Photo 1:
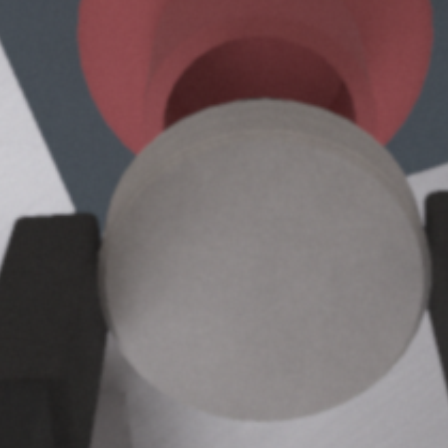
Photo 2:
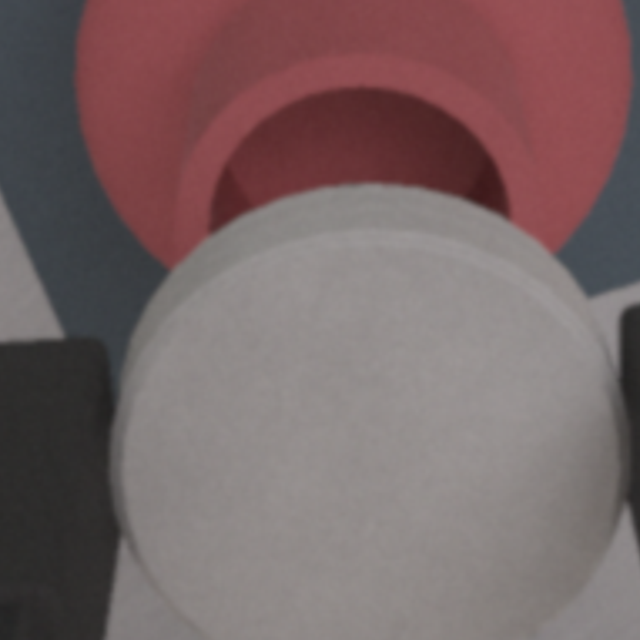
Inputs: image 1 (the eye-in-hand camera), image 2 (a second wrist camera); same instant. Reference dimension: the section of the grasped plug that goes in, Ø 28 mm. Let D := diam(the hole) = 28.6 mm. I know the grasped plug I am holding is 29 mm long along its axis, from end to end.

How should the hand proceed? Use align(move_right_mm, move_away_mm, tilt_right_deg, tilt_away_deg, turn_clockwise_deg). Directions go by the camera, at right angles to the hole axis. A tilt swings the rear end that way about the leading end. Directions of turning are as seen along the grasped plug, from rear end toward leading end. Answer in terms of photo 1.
align(0.0, 0.0, 0, -1, 0)
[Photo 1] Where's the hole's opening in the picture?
(259, 128)
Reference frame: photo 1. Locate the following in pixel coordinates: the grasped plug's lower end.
(262, 181)
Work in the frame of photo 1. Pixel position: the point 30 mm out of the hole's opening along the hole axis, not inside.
(263, 217)
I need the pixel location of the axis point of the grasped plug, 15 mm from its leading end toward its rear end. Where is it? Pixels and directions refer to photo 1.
(263, 231)
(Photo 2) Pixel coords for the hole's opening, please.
(360, 229)
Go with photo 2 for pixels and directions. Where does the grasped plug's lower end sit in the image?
(363, 314)
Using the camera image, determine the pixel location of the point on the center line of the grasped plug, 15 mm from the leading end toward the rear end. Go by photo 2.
(367, 392)
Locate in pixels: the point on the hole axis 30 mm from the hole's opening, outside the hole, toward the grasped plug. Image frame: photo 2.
(366, 372)
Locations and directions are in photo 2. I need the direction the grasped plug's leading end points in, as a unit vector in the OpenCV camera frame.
[-0.05, -0.37, 0.93]
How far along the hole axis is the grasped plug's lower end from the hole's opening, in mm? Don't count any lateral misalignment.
19 mm
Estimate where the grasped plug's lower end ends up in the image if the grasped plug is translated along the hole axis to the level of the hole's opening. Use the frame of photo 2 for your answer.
(360, 229)
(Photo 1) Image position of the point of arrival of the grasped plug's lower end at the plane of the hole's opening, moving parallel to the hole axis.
(260, 128)
